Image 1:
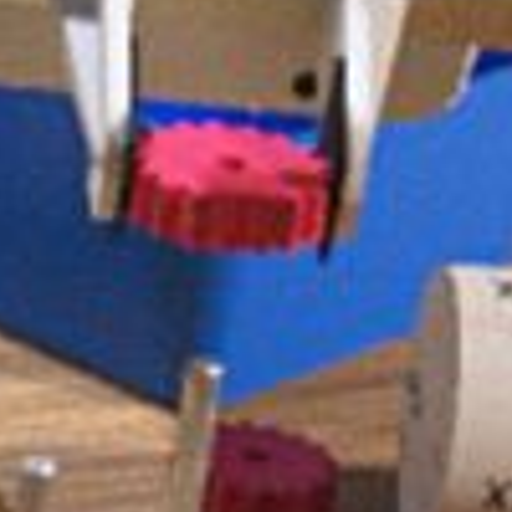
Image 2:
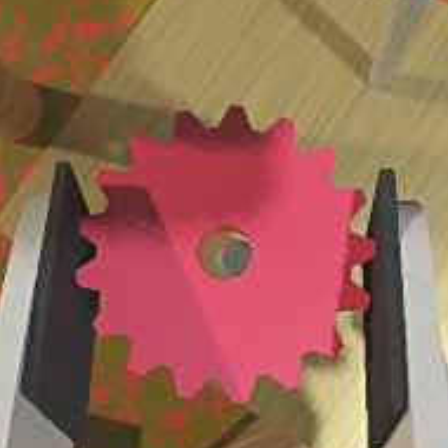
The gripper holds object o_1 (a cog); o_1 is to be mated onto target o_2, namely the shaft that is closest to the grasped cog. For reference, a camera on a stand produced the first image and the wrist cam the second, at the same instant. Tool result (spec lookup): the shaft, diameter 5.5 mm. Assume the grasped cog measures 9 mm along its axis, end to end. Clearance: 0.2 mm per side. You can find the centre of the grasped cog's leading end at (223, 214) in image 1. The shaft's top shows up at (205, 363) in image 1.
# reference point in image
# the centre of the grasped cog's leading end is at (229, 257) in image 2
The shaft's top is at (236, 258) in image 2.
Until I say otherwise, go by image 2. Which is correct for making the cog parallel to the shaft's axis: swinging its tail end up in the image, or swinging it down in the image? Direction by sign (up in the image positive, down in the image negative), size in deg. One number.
-0.8
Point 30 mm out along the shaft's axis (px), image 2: (220, 245)

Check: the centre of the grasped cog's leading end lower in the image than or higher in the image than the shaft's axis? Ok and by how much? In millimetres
Lower, 1.0 mm

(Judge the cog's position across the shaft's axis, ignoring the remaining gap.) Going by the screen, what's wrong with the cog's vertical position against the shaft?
It's low
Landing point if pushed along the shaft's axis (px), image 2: (240, 265)
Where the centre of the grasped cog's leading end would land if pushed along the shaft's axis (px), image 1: (201, 360)
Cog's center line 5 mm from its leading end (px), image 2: (226, 254)
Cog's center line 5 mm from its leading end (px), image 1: (228, 184)
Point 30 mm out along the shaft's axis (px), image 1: (233, 184)
